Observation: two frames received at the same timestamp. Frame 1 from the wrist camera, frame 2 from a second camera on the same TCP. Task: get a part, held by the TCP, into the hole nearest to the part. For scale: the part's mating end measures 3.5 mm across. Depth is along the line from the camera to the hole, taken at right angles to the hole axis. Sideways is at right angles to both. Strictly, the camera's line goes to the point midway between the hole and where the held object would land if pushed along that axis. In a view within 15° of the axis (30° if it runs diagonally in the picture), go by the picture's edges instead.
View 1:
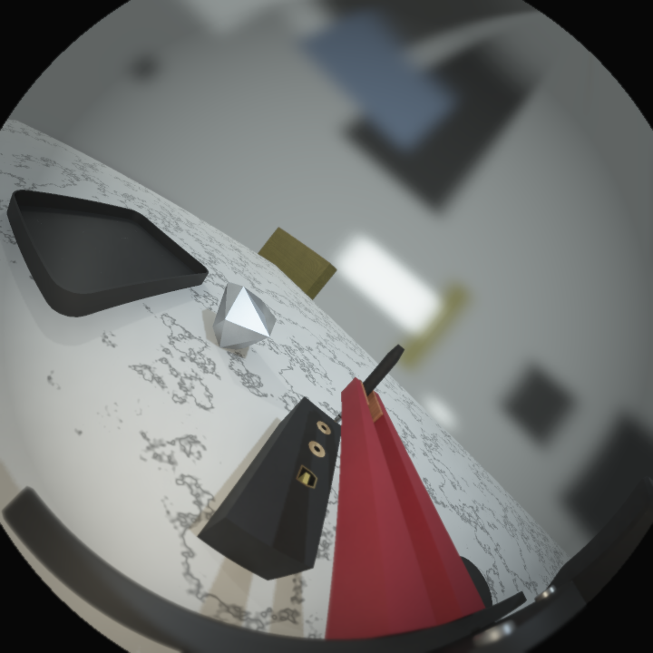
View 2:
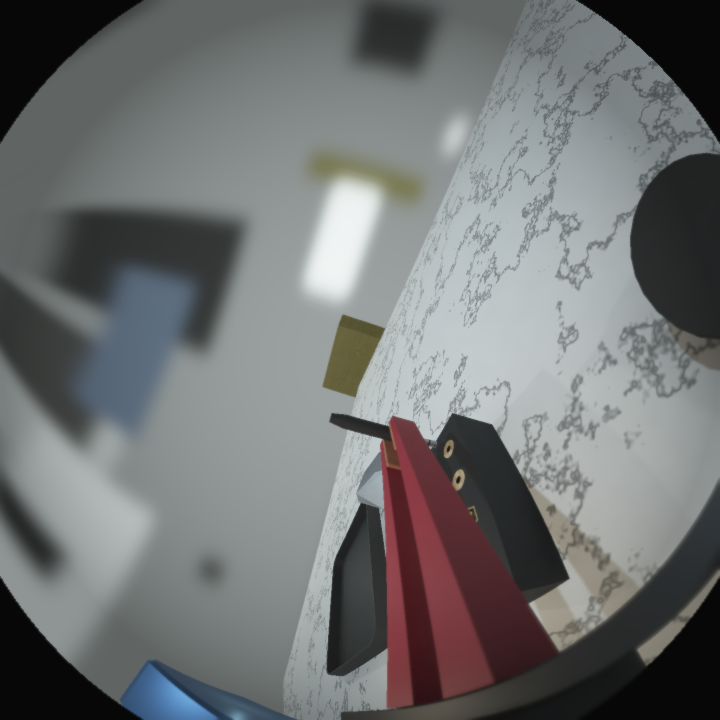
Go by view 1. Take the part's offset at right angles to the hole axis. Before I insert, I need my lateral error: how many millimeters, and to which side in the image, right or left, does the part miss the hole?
2.2 mm, right

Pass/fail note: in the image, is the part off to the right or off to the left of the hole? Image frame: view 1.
Off to the right

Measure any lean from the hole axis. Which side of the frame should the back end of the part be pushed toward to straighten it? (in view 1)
Right
